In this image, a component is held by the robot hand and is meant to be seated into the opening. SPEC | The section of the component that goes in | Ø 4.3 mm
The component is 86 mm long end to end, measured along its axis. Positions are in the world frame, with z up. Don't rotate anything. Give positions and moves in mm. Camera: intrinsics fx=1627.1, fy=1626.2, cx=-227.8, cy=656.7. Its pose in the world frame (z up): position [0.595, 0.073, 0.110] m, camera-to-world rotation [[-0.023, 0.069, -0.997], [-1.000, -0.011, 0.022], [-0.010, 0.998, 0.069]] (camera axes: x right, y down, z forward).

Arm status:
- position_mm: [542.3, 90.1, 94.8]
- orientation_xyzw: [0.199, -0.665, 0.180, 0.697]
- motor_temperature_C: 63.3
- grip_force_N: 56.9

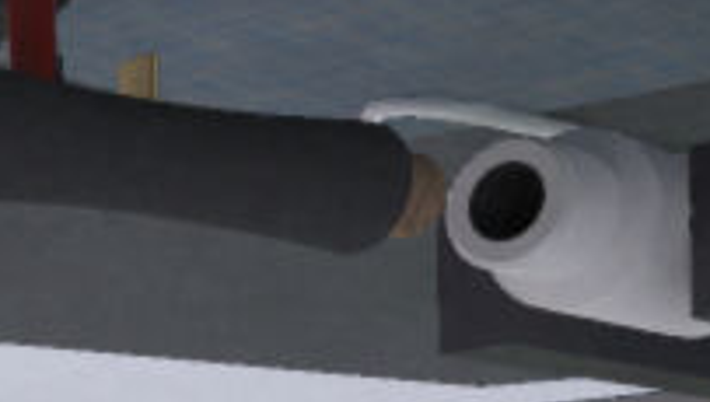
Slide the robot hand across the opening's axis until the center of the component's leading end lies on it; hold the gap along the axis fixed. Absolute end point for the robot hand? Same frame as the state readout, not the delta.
[541.6, 90.7, 93.3]
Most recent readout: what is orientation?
[0.199, -0.665, 0.180, 0.697]
